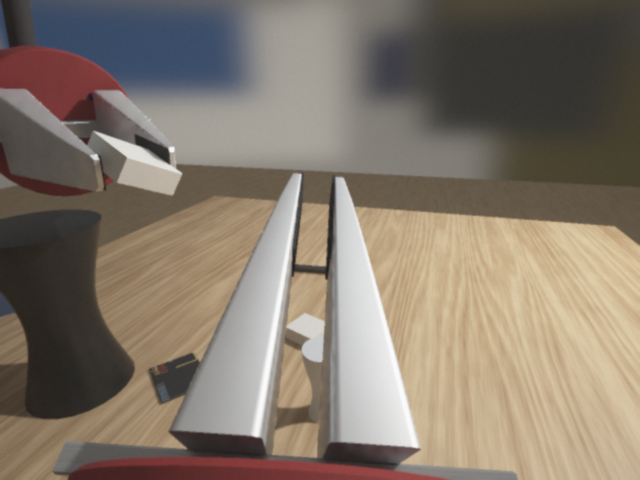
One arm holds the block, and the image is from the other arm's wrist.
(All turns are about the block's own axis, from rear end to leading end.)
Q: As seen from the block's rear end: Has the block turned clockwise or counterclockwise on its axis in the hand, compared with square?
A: counterclockwise

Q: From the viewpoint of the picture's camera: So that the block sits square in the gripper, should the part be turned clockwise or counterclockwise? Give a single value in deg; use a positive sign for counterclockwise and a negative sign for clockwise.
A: 25

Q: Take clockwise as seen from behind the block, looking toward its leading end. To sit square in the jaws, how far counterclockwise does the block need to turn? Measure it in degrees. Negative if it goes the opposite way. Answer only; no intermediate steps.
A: -25

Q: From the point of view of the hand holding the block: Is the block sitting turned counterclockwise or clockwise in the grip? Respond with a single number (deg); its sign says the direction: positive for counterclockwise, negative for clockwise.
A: 25
